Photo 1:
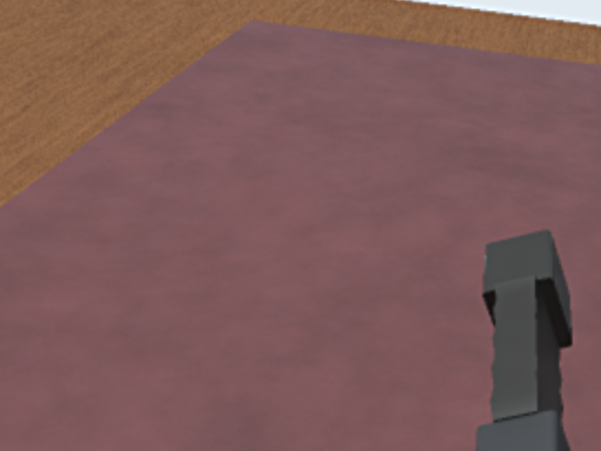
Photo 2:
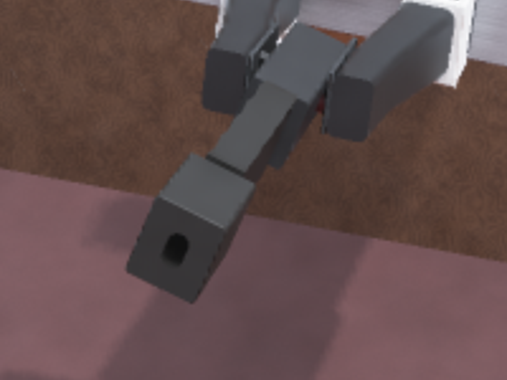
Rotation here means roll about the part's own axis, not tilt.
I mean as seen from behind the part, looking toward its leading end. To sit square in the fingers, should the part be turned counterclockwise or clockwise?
clockwise
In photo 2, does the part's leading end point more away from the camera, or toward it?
toward
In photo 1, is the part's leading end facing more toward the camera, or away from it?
away
